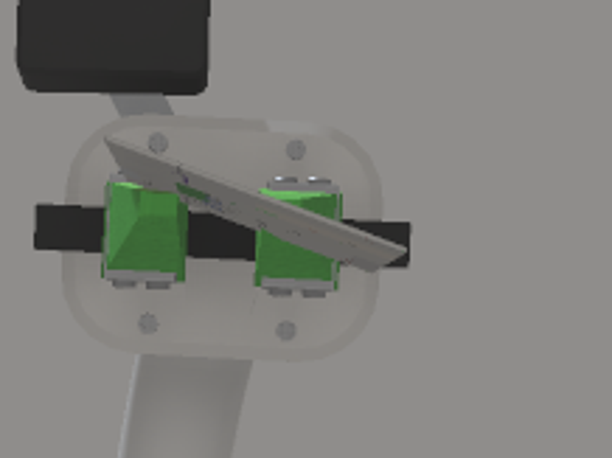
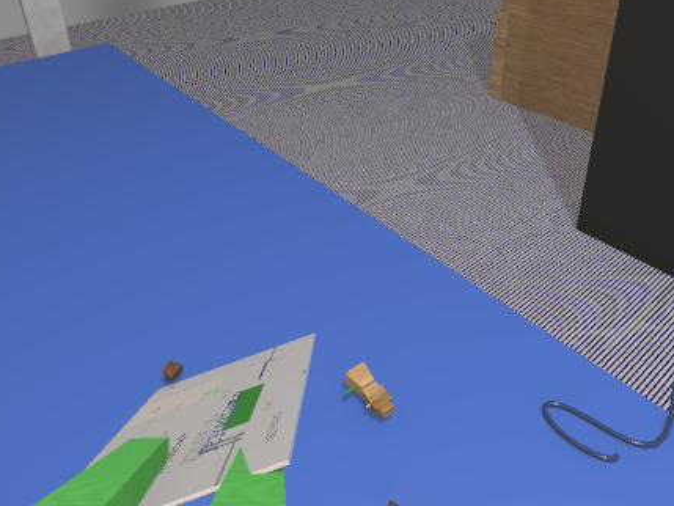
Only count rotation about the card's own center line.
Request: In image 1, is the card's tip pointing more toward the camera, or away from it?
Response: toward
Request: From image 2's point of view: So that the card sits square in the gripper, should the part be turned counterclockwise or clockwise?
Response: clockwise
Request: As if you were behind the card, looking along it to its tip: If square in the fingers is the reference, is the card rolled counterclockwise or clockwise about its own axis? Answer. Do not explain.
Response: counterclockwise
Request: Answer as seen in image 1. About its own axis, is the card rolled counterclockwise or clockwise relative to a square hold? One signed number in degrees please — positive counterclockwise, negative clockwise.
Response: -18
